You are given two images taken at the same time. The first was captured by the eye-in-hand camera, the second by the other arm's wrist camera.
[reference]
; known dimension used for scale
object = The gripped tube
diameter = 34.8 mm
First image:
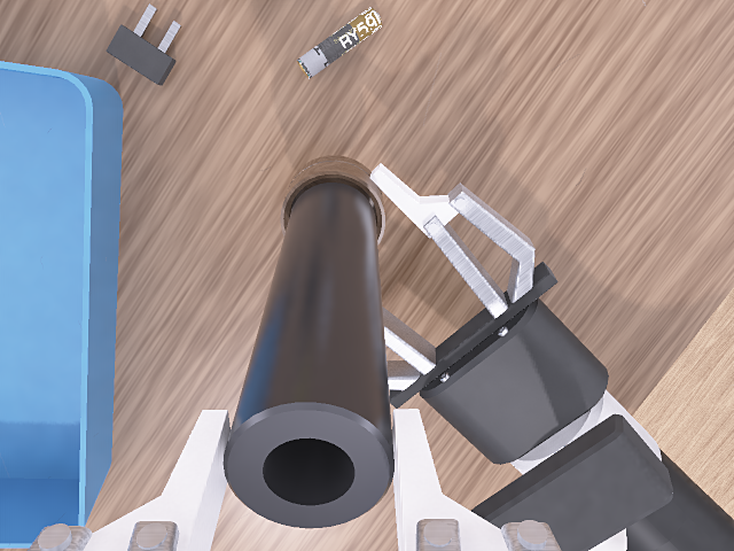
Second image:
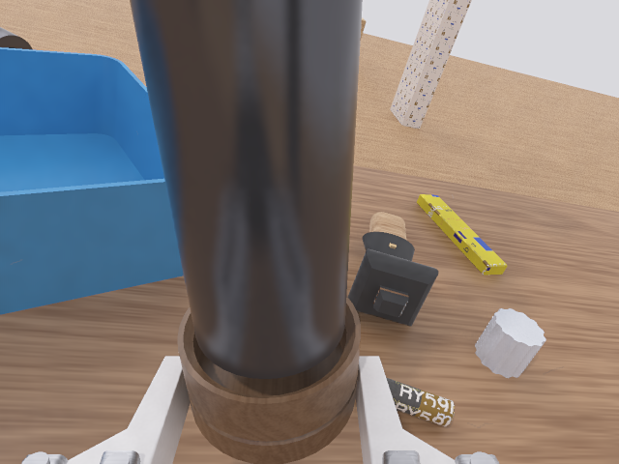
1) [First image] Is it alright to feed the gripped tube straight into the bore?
Yes. It's lined up and straight, so slide it straight in.
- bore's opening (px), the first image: (333, 221)
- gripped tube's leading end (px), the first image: (333, 223)
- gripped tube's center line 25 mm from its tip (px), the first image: (330, 249)
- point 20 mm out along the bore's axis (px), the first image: (331, 241)
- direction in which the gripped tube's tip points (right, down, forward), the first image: [-0.02, -0.46, 0.89]
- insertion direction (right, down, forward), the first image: [-0.02, -0.46, 0.89]
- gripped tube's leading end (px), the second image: (270, 318)
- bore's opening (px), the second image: (270, 325)
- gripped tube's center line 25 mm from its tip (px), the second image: (264, 229)
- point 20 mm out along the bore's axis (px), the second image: (265, 259)
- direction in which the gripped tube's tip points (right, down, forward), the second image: [0.00, 0.82, 0.57]
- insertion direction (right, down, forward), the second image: [0.00, 0.82, 0.57]
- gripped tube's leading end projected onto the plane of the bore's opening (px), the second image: (271, 325)
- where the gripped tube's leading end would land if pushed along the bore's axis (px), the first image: (333, 221)
